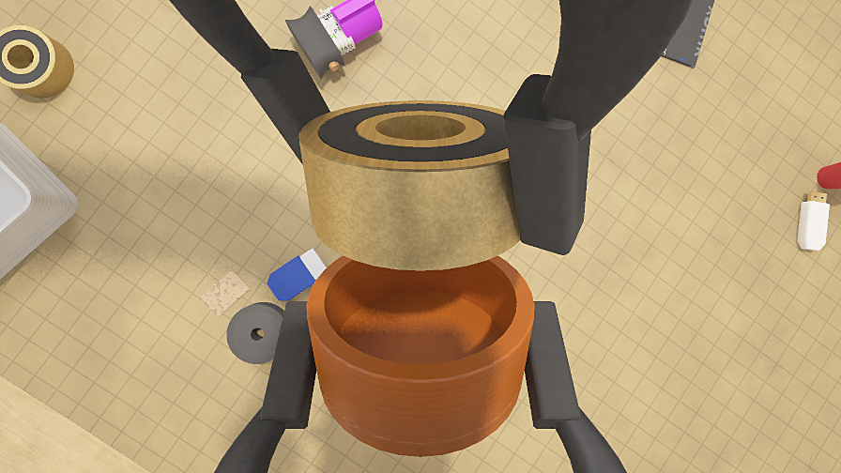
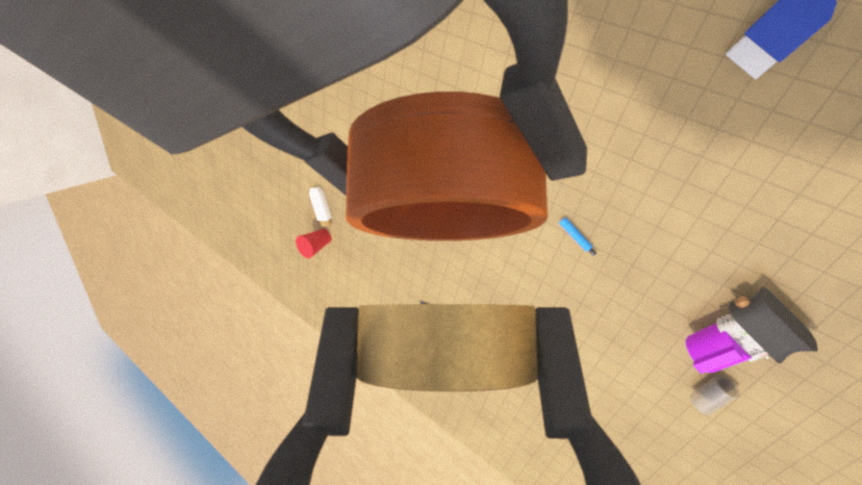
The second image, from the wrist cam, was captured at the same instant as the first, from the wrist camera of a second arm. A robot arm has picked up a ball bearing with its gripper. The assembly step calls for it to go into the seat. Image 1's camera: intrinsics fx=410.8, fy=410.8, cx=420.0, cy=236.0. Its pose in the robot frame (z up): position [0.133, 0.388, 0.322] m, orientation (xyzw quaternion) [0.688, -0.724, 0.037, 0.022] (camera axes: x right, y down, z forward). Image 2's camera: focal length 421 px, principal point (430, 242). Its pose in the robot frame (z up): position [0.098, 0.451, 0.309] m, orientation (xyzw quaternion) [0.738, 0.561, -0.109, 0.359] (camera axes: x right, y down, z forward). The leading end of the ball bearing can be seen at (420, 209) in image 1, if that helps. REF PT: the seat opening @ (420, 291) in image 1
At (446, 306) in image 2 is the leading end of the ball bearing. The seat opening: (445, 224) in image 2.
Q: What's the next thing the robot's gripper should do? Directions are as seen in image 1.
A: It's lined up and straight, so push it straight in.
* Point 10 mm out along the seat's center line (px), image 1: (420, 256)
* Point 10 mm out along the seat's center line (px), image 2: (445, 261)
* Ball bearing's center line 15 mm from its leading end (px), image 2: (446, 365)
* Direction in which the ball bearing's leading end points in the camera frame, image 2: [0.00, -0.99, 0.17]
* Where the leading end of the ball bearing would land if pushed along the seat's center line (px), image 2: (445, 224)
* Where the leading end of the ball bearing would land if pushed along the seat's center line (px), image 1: (420, 291)
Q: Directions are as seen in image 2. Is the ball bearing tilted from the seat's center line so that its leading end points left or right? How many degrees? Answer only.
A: 0.0°
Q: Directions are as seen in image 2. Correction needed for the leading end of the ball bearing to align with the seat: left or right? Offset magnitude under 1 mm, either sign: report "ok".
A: ok
